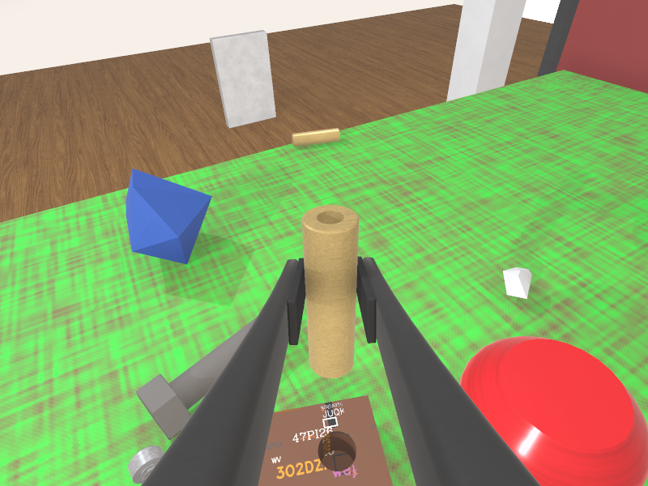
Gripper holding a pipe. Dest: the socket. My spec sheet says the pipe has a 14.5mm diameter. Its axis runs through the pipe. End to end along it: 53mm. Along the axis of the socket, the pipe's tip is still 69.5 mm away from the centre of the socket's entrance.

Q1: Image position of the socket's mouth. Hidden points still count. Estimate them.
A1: (337, 450)
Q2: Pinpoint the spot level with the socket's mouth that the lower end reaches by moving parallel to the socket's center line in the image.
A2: (334, 450)
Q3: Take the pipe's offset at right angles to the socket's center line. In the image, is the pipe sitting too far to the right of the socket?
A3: No
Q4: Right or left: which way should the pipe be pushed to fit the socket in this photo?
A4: It should be pushed to the right.
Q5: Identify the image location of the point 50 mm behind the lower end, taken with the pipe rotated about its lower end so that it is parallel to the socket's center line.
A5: (327, 242)
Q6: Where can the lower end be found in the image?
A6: (331, 359)
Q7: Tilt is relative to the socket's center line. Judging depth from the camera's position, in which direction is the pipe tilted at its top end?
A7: Away from the camera's position
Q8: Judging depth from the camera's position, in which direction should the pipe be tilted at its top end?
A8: Toward the camera's position
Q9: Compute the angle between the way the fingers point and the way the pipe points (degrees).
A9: 69 deg
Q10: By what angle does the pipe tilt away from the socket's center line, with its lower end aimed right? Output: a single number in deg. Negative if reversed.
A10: -1
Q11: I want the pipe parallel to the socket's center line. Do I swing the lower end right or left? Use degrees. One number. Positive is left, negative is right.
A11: -1
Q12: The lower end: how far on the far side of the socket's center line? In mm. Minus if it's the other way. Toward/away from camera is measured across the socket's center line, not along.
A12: 0.1
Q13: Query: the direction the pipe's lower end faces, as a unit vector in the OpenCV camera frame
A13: [0.02, 0.84, 0.54]
